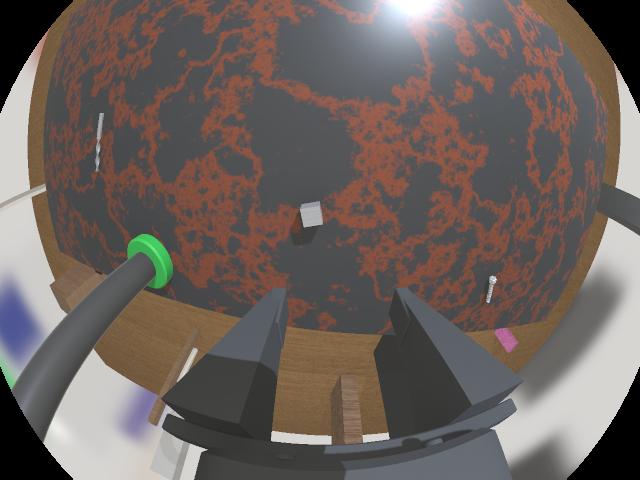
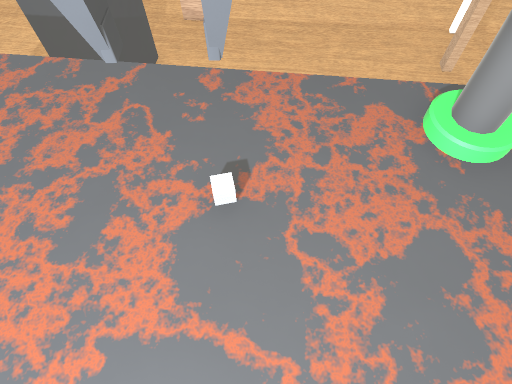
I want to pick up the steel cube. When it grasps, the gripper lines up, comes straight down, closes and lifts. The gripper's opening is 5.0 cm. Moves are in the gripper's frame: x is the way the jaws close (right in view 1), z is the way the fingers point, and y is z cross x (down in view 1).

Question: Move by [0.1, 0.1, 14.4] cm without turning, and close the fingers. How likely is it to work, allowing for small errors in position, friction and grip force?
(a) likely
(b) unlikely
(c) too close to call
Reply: b

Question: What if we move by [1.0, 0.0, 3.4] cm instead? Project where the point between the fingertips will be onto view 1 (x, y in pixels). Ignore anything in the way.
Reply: [352, 266]

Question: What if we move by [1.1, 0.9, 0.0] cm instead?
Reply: [361, 316]

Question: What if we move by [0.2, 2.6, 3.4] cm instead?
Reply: [337, 299]

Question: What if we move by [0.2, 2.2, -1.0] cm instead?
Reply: [342, 346]
